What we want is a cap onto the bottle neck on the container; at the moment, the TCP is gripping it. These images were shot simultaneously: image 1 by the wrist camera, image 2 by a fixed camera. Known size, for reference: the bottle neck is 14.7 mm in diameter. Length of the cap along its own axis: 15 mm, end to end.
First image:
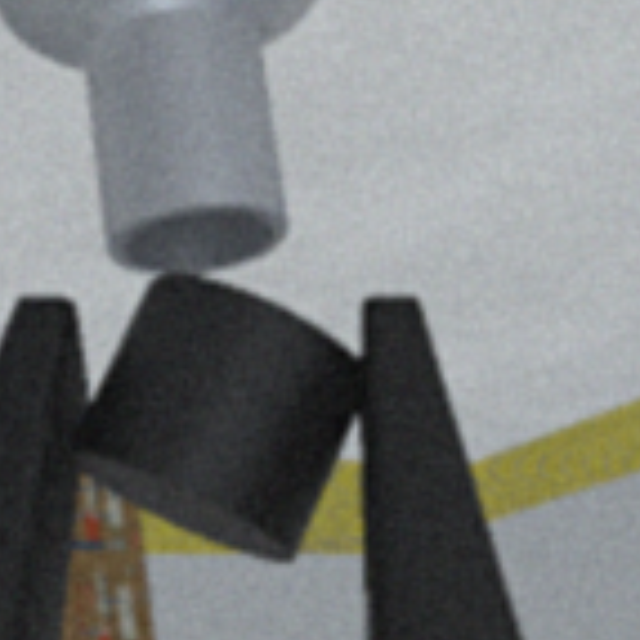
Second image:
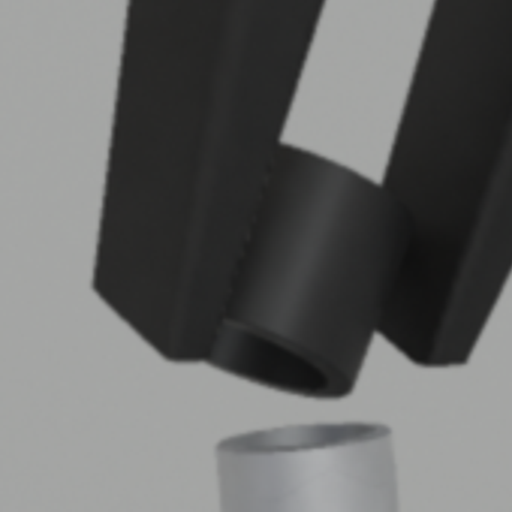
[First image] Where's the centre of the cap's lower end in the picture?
[260, 332]
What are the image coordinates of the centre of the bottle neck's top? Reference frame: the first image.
[198, 243]
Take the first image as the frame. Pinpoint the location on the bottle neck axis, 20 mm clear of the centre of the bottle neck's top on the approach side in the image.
[232, 490]
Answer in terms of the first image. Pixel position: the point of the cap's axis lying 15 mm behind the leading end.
[180, 504]
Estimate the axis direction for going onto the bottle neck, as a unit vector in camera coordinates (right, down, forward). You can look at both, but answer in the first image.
[-0.15, -0.94, 0.32]
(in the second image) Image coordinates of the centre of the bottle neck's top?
[303, 435]
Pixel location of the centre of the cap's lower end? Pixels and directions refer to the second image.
[242, 352]
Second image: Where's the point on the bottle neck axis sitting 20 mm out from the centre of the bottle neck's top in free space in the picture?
[282, 193]
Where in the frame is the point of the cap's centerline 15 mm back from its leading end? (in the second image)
[306, 188]
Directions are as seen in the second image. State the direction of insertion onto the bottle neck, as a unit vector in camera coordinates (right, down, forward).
[0.09, 1.00, -0.04]
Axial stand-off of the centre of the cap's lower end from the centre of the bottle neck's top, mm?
7.3 mm
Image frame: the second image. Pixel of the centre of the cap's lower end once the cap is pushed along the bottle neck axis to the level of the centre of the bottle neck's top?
[250, 441]
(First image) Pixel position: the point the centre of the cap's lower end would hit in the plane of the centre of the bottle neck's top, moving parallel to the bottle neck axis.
[248, 246]
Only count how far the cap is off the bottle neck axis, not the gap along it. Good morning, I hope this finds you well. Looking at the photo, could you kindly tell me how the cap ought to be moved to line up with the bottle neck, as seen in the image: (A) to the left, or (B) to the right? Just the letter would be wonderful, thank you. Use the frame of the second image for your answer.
B
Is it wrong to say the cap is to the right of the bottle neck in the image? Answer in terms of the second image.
Yes
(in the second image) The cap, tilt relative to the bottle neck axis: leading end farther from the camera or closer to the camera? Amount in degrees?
Closer, 20 degrees
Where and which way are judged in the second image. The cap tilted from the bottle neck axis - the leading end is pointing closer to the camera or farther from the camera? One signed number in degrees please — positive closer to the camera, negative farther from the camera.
20
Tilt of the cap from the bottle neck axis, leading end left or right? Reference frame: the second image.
Left
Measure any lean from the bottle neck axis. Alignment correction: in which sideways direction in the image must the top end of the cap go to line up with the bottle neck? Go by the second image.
Left
